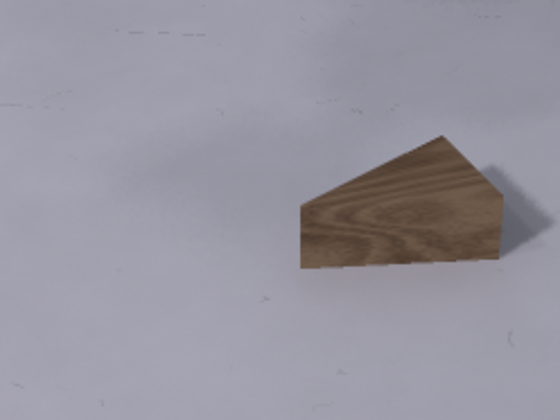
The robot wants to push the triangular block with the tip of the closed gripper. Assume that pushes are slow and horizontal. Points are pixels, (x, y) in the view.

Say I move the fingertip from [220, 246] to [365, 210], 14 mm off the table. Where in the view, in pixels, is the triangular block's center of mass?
[414, 209]

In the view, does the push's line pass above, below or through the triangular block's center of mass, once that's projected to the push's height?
Through it

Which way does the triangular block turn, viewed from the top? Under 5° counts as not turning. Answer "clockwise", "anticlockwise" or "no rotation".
no rotation
